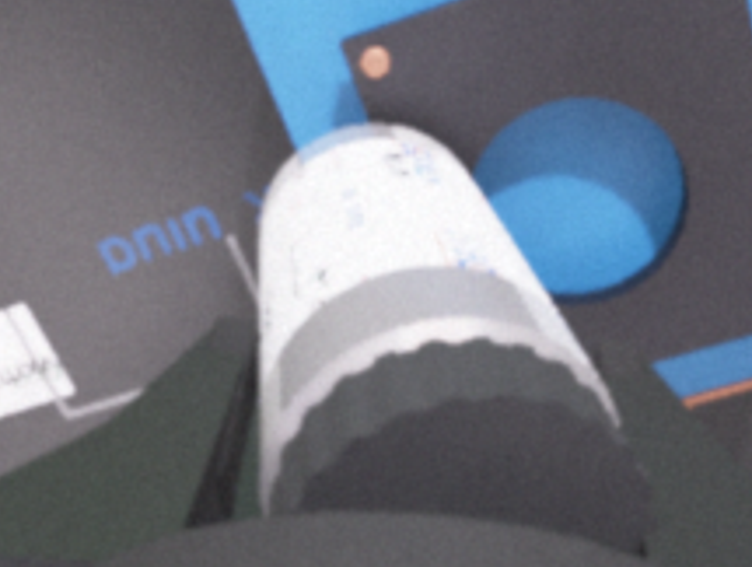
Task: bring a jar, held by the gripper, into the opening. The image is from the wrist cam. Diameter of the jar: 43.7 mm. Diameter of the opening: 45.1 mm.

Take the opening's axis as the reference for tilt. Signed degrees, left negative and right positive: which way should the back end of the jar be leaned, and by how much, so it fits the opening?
-11.1°
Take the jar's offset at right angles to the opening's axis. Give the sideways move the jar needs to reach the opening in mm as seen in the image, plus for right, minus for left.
+41.8 mm
